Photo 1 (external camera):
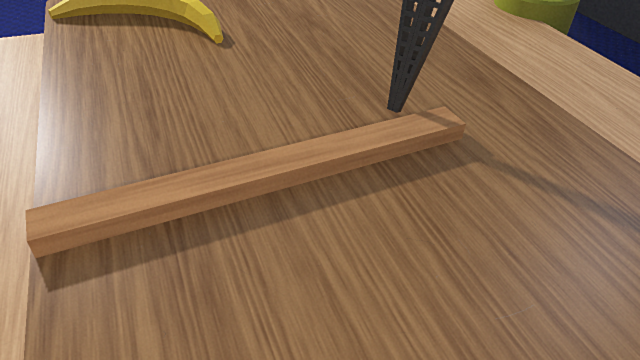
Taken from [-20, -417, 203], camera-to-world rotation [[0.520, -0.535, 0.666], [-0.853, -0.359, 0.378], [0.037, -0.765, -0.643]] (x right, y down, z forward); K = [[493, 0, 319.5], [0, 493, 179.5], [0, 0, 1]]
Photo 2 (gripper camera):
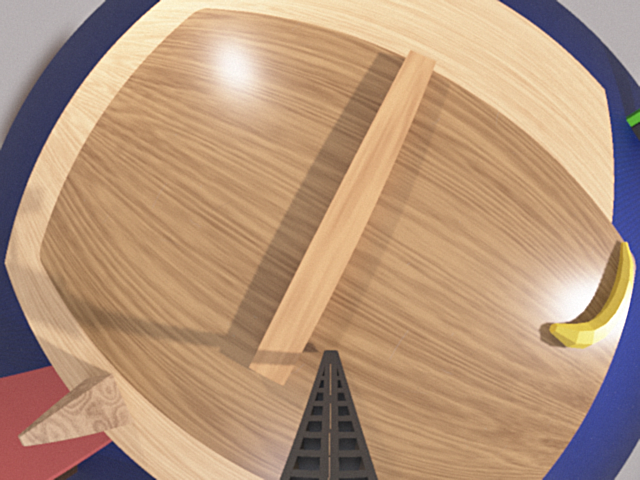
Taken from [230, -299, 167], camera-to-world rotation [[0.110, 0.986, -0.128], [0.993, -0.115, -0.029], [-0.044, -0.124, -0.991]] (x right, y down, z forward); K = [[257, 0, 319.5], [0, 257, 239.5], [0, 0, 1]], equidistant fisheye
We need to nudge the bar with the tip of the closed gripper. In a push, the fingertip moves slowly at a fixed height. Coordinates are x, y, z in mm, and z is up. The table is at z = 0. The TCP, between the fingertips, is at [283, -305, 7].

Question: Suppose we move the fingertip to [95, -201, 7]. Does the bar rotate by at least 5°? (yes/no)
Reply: no

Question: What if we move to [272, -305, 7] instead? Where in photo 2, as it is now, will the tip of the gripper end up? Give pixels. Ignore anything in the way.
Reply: [329, 338]
